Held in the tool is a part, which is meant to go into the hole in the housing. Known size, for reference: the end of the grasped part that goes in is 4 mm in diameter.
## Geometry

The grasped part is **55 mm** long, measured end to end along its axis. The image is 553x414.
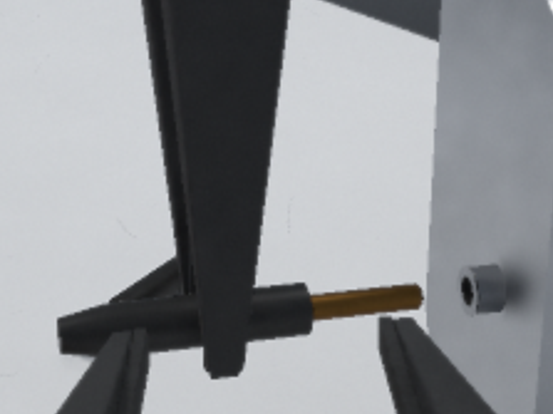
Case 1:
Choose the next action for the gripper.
It's lined up and straight, so push it straight in.

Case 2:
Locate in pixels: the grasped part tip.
(420, 295)

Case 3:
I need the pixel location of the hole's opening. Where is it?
(467, 291)

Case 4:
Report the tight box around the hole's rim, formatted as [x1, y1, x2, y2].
[461, 275, 473, 306]

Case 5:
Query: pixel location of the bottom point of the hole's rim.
(469, 306)

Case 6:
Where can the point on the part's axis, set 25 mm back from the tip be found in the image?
(260, 313)

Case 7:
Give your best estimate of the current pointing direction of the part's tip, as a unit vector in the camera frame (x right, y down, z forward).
[0.97, -0.09, 0.23]

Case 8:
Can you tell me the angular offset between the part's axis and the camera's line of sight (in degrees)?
71

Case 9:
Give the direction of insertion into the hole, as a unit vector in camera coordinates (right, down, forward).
[0.97, -0.09, 0.22]

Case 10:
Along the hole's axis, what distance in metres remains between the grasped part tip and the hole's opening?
0.0076 m

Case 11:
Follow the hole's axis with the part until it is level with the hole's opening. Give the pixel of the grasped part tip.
(467, 290)

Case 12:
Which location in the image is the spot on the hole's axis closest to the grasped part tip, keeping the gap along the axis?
(420, 296)

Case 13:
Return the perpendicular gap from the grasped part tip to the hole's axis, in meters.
0.0001
